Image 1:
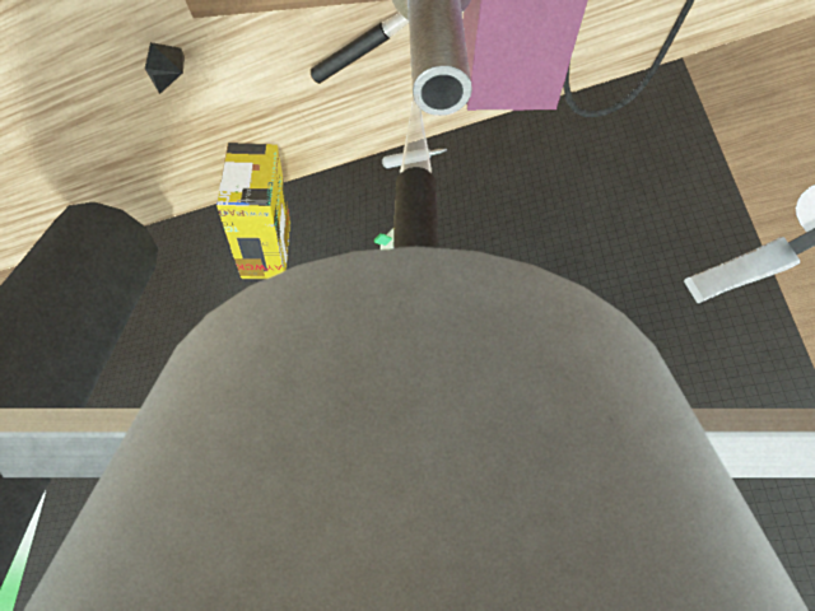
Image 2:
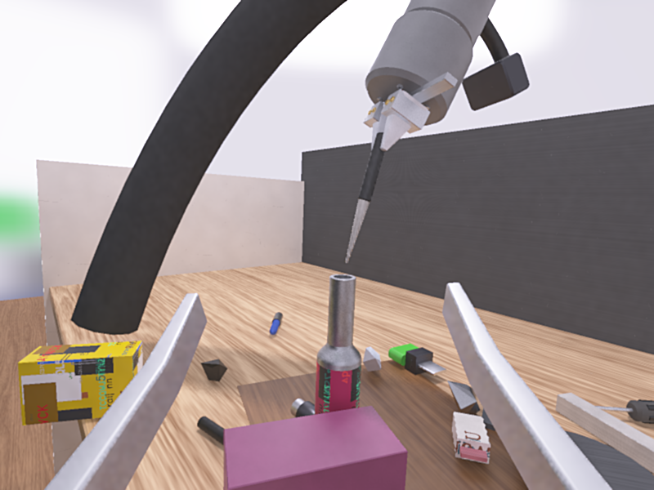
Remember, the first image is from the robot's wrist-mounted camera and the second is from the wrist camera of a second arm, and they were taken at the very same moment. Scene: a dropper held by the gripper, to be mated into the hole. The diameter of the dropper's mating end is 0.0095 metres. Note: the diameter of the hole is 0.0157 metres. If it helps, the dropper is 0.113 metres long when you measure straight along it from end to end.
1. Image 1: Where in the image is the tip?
(415, 96)

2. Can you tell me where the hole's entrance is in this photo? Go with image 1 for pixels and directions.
(442, 92)

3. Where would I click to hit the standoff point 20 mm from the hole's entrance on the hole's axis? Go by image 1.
(445, 131)

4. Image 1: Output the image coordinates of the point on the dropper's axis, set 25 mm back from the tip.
(415, 131)

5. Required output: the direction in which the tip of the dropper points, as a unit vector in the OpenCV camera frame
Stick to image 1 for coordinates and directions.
[0.00, -0.71, 0.71]

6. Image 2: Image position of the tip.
(346, 262)

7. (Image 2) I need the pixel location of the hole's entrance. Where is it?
(342, 276)

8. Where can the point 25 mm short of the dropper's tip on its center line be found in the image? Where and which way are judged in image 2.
(354, 234)

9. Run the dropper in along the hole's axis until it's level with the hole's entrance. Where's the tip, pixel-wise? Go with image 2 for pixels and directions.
(345, 274)

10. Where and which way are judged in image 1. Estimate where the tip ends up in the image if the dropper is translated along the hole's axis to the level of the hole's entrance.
(414, 77)

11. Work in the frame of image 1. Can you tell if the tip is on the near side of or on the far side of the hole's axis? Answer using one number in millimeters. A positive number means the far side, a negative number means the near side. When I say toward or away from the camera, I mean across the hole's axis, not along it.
-7.5

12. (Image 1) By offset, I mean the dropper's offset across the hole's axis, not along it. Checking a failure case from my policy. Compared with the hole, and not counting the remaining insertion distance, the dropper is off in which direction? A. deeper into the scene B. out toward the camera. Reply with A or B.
B

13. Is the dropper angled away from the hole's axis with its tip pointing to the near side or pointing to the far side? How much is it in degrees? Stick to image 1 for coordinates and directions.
16° to the far side

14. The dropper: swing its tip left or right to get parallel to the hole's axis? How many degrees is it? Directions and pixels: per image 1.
1° left

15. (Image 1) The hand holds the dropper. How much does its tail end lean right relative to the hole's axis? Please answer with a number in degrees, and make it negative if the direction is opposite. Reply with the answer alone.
-1

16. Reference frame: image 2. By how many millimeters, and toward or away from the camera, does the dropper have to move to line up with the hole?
11.7 mm toward the camera.
